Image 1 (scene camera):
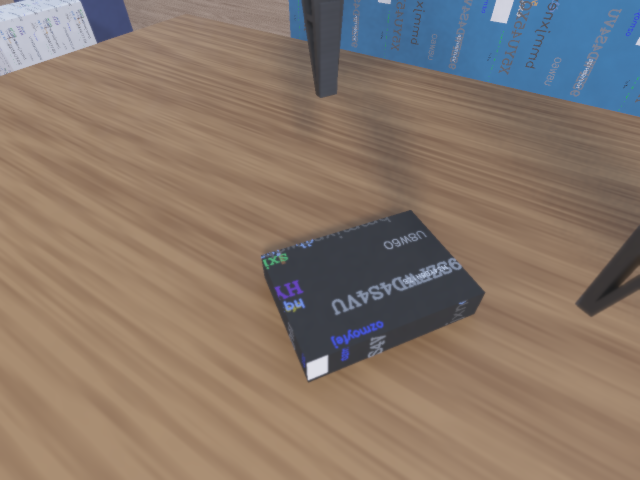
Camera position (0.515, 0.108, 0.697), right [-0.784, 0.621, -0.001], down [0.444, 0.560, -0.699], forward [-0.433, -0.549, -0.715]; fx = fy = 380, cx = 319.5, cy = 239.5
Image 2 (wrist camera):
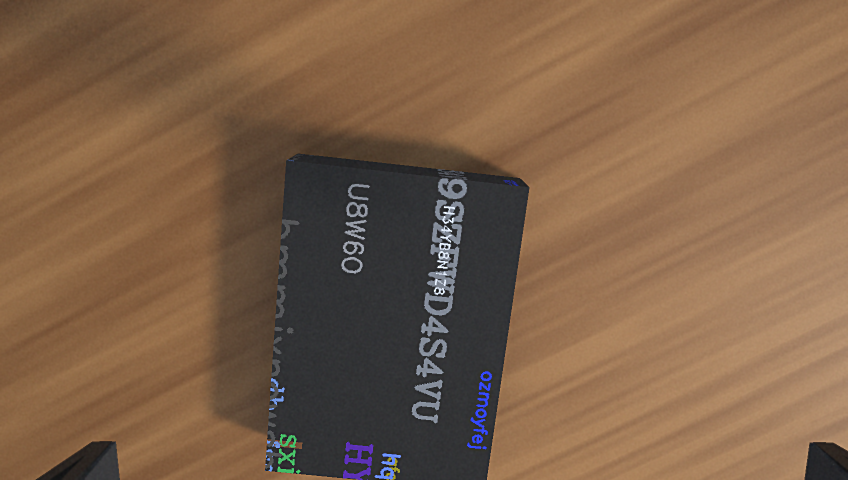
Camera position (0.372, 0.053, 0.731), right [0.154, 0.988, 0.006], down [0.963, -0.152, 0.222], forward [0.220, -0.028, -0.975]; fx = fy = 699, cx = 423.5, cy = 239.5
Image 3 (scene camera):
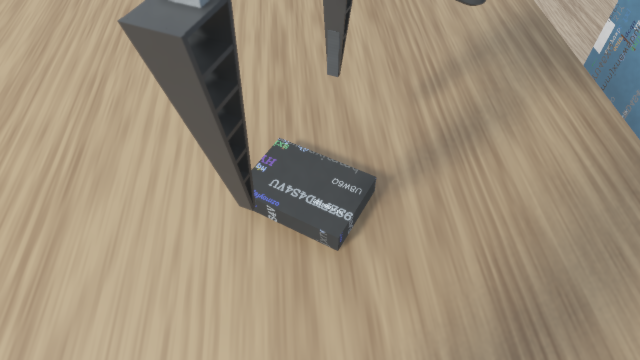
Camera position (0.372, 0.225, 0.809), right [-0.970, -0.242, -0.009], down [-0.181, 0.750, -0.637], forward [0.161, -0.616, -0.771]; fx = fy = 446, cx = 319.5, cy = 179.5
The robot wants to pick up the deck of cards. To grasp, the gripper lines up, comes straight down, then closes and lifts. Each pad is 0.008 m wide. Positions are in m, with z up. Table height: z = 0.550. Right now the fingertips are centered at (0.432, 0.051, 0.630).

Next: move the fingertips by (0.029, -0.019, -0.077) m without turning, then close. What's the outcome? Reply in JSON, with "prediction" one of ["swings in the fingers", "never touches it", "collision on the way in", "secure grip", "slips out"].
{"prediction": "secure grip"}
